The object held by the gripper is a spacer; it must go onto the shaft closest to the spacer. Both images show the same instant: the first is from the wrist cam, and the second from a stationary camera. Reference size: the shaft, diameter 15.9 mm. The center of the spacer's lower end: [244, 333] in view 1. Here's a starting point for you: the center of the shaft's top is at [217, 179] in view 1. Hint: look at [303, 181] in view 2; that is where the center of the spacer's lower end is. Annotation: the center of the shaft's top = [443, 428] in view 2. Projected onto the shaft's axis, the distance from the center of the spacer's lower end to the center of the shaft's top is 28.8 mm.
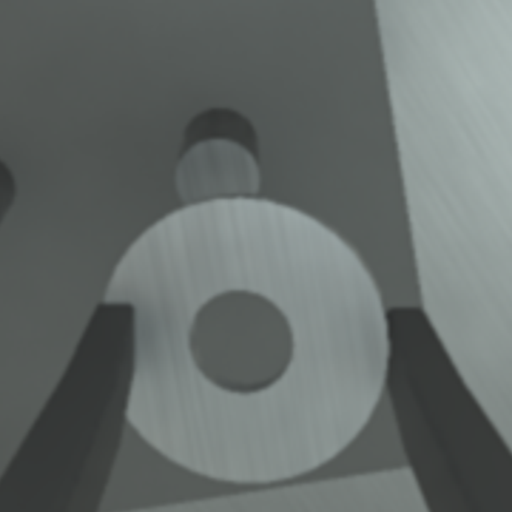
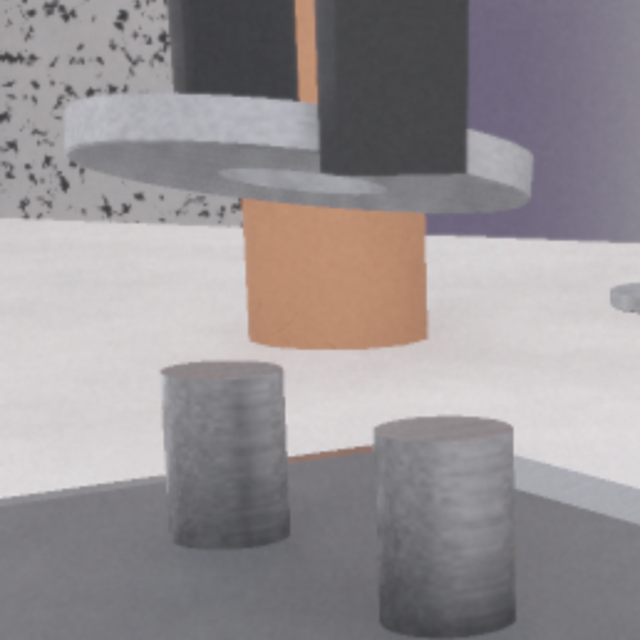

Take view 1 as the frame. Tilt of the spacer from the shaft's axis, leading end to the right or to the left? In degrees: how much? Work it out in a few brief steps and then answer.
Leading end at [244, 333]
10 mm back along its center line: [236, 352]
If it were straight, that would be at [245, 362]
The difference has a component of 9.3 px to the left
At about 6.33 px/mm, that's 9.3 / 6.33 = 1.5 mm
Its rear end leans asin(1.5 / 10) = 9° that way, so its leading end points to the right
Answer: right, 9°
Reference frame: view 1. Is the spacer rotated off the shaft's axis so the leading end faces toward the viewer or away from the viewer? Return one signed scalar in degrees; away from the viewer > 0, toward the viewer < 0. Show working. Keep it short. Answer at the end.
If it were straight, the spacer would be seen about 27° from end-on
It's seen about 19° from end-on
Its rear end leans 27 - 19 = 8° toward the viewer, so its leading end points away from the viewer
Answer: 8
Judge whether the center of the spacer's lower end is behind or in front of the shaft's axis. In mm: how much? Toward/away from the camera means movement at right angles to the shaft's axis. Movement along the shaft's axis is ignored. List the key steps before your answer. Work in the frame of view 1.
View 1: leading end at [244, 333], shaft at [217, 179]
View 2: leading end at [303, 181], shaft at [443, 428]
Let g be the gap along the axis, d the offset away from view 1's camera, and s the offset to the right in view 1
s ≈ 5.6 mm
In view 1 it looks 25.2 mm out along the axis: 0.32 g + 0.95 d - 0.04 s = 25.2
In view 2 it looks 26.1 mm out along the axis: 0.98 g - 0.07 d - 0.18 s = 26.1
Solving: g = 28.9 mm, d = 17.0 mm
Answer: behind, 17.0 mm
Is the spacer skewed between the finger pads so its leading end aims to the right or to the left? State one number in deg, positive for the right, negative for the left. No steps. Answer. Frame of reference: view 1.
8
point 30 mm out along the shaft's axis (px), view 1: [213, 239]
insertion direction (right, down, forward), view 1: [0.02, -0.24, 0.97]
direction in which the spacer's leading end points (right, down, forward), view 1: [0.16, -0.09, 0.98]
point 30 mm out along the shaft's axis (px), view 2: [437, 164]
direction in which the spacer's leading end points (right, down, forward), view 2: [-0.07, 1.00, 0.04]
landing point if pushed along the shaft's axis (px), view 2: [314, 450]
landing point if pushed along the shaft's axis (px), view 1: [244, 264]
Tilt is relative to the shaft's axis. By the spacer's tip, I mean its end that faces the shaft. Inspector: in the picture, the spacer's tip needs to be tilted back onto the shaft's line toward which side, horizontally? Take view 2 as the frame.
Right
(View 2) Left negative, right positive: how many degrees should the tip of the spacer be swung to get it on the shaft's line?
5°
